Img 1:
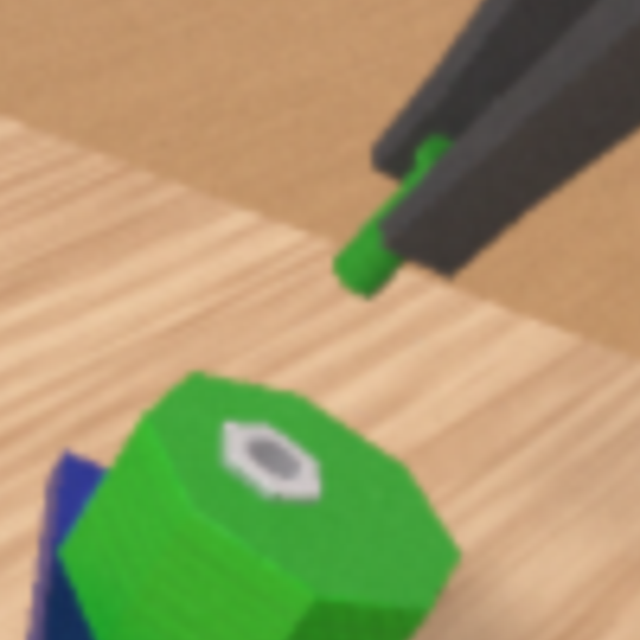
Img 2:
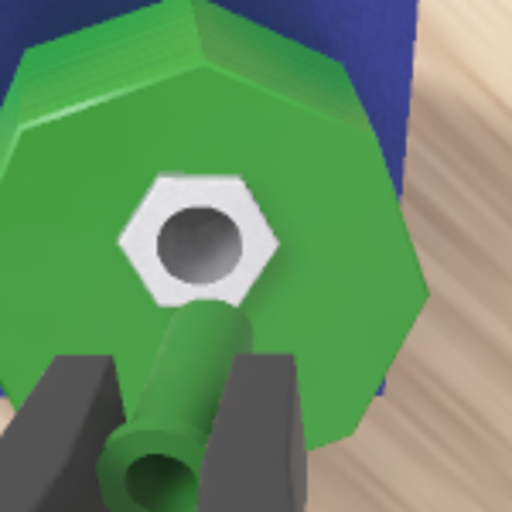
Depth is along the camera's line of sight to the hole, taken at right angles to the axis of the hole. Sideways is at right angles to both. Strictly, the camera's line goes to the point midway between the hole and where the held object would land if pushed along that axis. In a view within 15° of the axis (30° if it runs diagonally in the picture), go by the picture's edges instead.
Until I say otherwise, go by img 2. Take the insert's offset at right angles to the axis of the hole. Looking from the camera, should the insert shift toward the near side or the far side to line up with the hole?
Far side
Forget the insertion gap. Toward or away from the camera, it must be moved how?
Away from the camera
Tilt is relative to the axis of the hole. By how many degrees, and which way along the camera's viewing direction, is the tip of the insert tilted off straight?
4° toward the camera
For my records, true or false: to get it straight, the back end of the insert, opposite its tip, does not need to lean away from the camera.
True
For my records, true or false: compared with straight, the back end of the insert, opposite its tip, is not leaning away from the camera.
False
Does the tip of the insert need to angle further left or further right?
Further left
